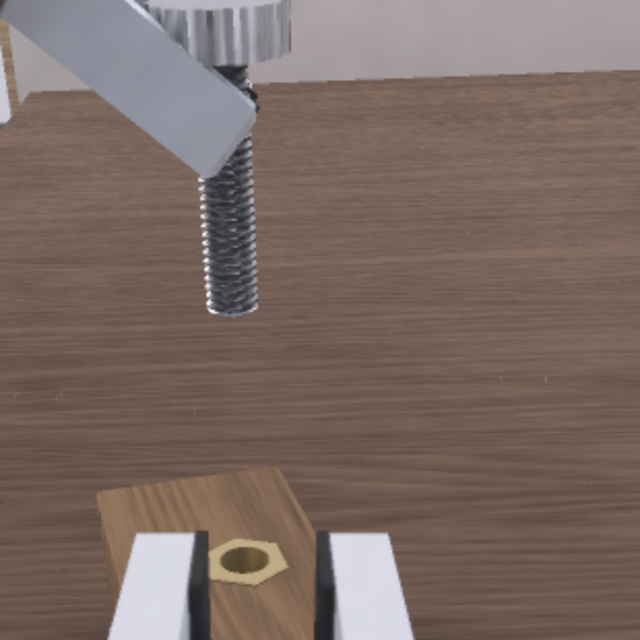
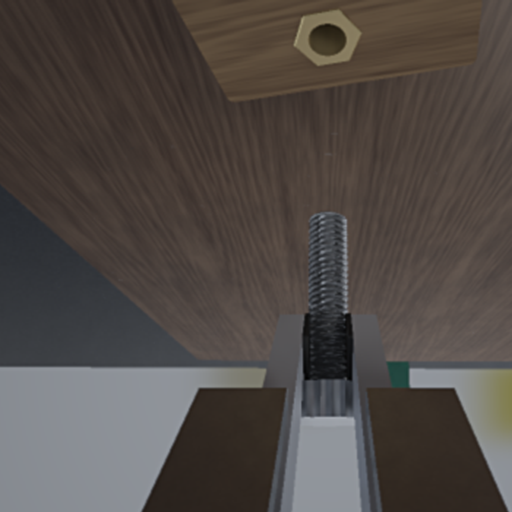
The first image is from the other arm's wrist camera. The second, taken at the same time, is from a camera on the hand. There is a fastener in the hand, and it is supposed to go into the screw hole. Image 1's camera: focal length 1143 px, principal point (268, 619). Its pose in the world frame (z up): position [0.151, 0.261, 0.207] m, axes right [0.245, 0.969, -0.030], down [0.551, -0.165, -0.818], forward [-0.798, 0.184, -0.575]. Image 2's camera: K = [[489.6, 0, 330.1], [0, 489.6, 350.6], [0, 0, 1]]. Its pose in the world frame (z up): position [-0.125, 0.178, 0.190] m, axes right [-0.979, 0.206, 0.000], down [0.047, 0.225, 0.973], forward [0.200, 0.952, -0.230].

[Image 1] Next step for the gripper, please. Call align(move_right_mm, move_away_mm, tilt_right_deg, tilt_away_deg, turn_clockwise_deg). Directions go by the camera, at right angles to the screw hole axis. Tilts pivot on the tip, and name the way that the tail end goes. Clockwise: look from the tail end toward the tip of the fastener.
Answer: align(-0.1, -0.3, 0, 0, 0)
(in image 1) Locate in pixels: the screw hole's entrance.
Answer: (244, 559)
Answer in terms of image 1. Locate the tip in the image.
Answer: (232, 308)
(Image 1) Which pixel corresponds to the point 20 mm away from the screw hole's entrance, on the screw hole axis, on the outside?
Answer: (241, 492)
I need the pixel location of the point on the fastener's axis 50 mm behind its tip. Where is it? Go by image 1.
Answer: (220, 67)
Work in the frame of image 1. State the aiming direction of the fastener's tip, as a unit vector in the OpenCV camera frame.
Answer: [0.03, 0.82, 0.57]
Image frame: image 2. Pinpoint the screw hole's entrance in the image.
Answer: (327, 40)
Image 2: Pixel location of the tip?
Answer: (328, 219)
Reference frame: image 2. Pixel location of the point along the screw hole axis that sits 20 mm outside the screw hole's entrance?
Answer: (327, 90)
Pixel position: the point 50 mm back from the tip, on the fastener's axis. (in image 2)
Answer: (327, 379)
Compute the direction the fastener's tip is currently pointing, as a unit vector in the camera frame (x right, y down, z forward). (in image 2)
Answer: [0.00, -0.97, 0.23]
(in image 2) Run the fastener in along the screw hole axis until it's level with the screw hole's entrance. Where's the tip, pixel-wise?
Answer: (328, 40)
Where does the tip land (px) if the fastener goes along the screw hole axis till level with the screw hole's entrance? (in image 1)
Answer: (245, 559)
